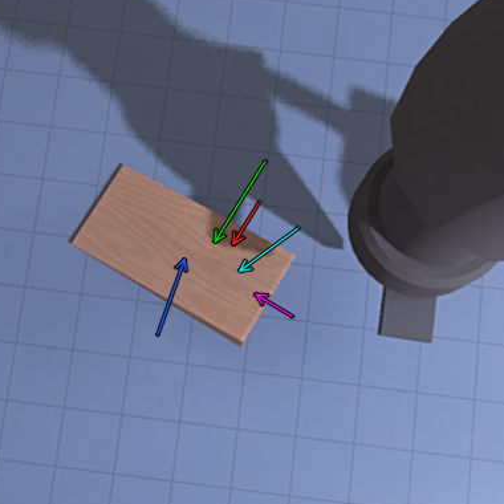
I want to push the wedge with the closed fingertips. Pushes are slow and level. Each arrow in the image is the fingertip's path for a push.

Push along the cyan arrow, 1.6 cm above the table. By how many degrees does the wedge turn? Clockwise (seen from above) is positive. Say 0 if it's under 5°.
16

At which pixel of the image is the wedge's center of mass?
(203, 264)

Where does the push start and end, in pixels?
From (298, 228) to (239, 270)
